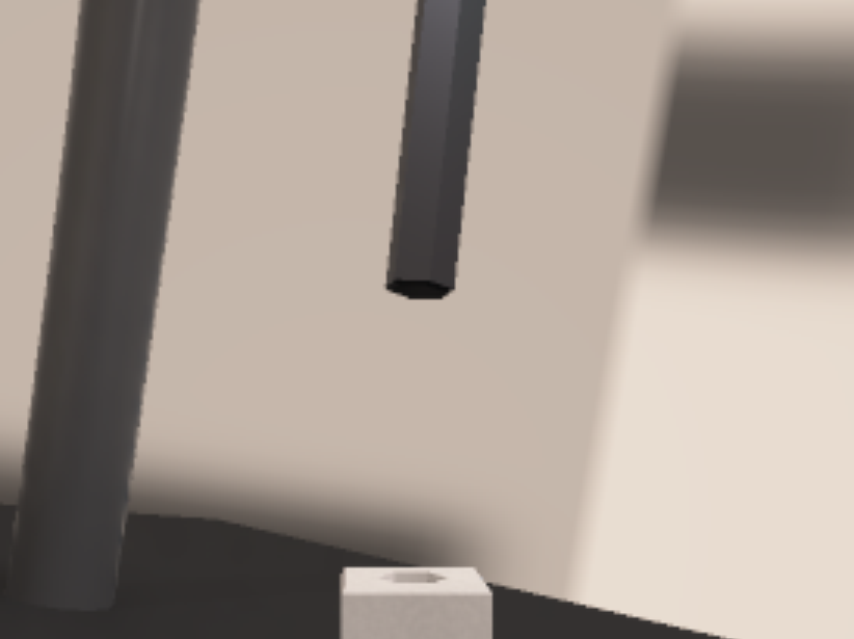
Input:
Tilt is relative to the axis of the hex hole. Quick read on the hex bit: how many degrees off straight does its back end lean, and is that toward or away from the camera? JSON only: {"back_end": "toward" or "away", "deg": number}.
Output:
{"back_end": "away", "deg": 8}

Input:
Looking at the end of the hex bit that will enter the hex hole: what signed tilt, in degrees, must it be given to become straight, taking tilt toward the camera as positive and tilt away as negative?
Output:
-8°

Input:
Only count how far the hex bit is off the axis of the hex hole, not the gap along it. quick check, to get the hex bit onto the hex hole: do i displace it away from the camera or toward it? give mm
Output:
away from the camera, 4.2 mm

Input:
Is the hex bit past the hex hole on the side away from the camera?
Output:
No

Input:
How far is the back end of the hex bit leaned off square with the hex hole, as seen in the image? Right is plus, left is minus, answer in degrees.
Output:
6°

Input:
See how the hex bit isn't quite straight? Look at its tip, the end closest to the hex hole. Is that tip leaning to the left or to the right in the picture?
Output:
Left
